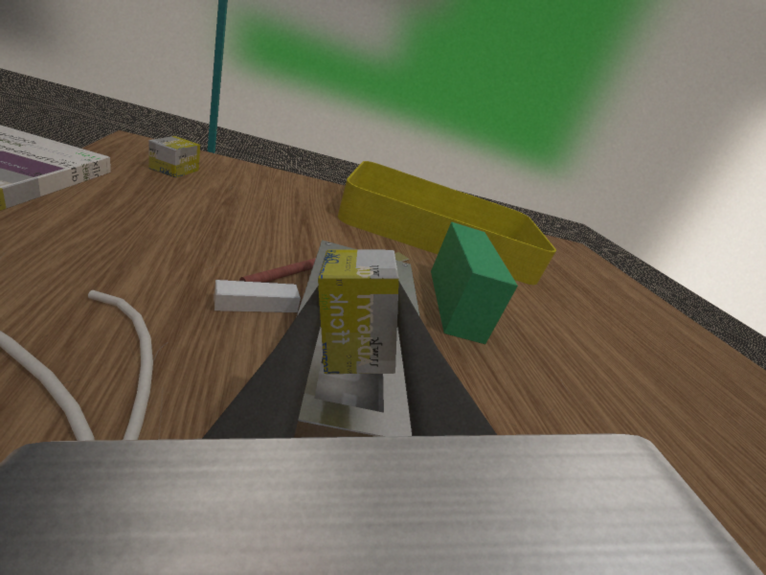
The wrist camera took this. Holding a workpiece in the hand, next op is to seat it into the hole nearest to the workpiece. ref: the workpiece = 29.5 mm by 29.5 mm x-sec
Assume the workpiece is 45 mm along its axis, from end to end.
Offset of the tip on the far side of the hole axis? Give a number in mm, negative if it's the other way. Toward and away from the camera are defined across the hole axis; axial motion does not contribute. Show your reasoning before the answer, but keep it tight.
Tip at [360, 354], hole at [351, 380]
Gap along the axis ≈ 14.6 mm
Pushed straight in, it lands at [352, 377]
Its miss has a component of 2.6 px further from the camera
Scale that way ≈ 1.5 px/mm
Offset = 2.6 / 1.5 = 1.7 mm
=> 1.7
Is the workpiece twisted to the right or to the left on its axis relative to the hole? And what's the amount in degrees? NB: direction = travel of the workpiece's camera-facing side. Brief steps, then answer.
Across its tip, its midline runs from [329, 354] to [391, 354]
Matched to the hole, that would run from [329, 354] to [391, 354]
So it's rolled about 0°
=> 0°
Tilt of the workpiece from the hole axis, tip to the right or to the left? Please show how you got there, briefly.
Tip at [360, 354]
30 mm back along its center line: [359, 294]
If it were straight, that would be at [380, 299]
The difference has a component of 20.8 px to the left
At about 2.42 px/mm, that's 20.8 / 2.42 = 8.6 mm
Its upper end leans asin(8.6 / 30) = 17° that way, so its tip points to the right
=> Right
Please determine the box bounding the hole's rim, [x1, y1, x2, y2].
[314, 351, 383, 412]
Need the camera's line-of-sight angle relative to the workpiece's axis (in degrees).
55
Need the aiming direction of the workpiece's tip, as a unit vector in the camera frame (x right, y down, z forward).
[-0.01, 0.90, 0.43]
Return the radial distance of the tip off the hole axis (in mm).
1.8
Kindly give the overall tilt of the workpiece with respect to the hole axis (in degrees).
17
